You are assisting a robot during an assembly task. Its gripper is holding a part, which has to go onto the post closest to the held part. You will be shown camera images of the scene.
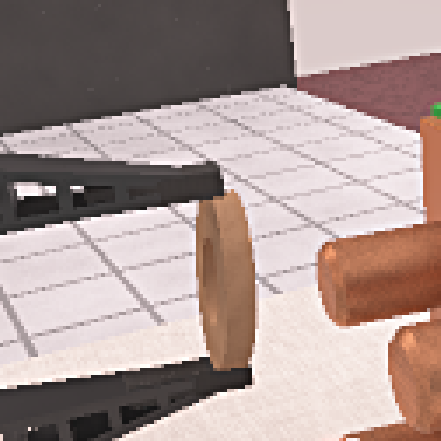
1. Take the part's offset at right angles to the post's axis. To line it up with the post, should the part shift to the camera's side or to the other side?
the camera's side

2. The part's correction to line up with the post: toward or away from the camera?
Toward

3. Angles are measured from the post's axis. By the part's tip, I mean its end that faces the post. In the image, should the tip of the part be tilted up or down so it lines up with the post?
up

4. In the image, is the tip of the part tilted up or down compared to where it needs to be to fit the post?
down

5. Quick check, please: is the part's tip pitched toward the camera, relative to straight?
No

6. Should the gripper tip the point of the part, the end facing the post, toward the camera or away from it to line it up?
Toward the camera

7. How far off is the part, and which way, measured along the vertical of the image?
5.3 mm toward the top

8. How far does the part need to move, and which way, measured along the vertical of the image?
5.3 mm toward the bottom

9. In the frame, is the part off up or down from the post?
up
